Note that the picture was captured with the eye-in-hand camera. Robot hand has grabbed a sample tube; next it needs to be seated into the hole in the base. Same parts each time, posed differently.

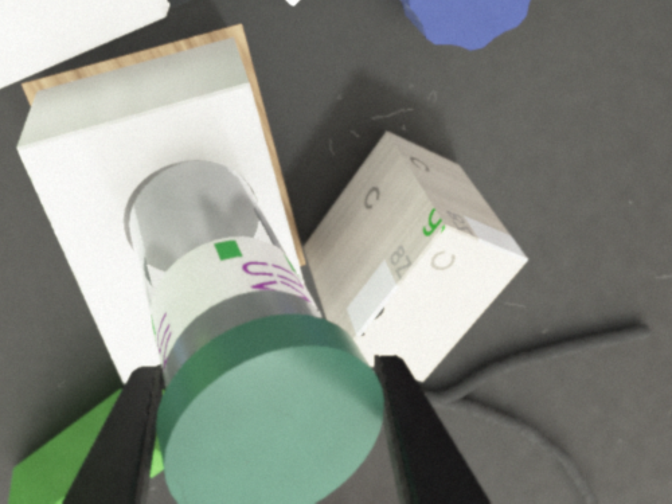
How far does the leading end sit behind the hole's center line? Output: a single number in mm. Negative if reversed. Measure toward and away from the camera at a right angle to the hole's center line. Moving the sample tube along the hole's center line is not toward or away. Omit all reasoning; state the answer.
-4.8
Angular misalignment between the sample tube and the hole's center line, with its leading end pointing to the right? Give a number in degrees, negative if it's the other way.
-8
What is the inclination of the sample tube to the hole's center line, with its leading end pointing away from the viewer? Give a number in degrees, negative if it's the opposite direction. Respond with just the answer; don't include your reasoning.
+1
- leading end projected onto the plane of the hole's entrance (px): (191, 202)
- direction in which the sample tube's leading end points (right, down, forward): [-0.32, -0.37, 0.87]

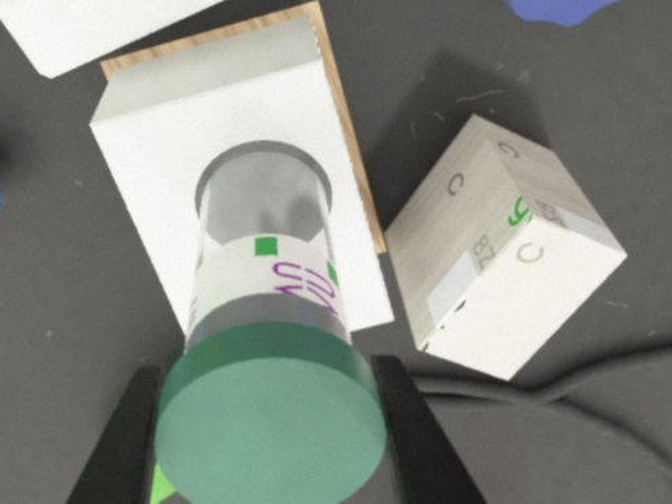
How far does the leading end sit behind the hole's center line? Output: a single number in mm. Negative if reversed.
0.0
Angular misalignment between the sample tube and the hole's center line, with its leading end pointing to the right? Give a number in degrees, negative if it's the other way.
0
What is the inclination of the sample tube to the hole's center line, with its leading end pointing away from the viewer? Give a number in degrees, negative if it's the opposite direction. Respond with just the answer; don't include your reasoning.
0
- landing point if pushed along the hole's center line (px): (264, 201)
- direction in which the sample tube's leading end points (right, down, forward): [-0.05, -0.42, 0.91]
